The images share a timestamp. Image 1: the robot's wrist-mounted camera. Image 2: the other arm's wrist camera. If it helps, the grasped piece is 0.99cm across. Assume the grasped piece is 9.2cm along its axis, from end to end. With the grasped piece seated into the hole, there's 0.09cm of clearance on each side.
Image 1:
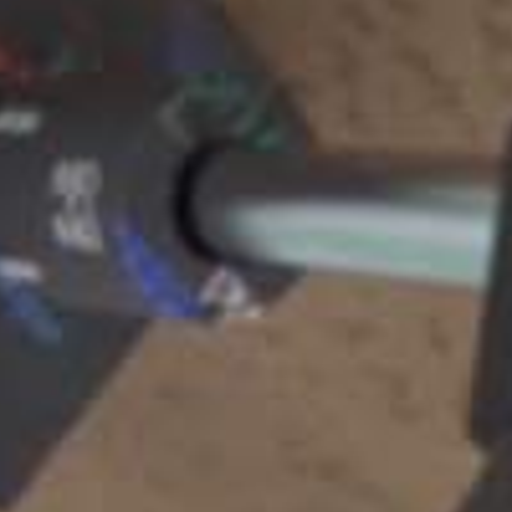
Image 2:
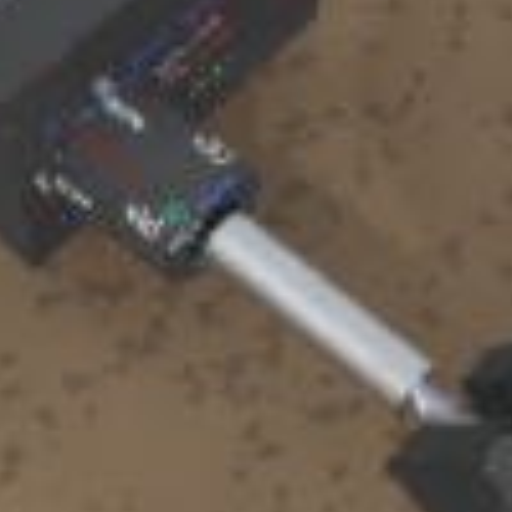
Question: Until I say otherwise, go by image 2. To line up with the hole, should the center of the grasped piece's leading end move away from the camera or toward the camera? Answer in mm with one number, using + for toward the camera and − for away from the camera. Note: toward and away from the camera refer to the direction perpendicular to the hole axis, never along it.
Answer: 0.0

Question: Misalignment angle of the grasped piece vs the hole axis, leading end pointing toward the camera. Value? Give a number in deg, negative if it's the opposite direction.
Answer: 0
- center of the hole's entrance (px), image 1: [230, 198]
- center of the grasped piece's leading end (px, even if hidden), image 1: [237, 199]
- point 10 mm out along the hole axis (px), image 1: [302, 204]
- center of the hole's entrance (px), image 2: [215, 229]
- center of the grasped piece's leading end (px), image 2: [219, 233]
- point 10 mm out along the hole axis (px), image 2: [262, 267]
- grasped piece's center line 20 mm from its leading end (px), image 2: [315, 310]
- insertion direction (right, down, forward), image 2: [-0.75, -0.60, 0.27]
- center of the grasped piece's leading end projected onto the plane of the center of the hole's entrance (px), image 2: [215, 229]
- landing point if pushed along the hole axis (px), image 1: [230, 198]

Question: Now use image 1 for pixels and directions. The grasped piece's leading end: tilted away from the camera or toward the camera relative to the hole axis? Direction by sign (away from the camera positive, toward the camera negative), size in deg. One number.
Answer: 0
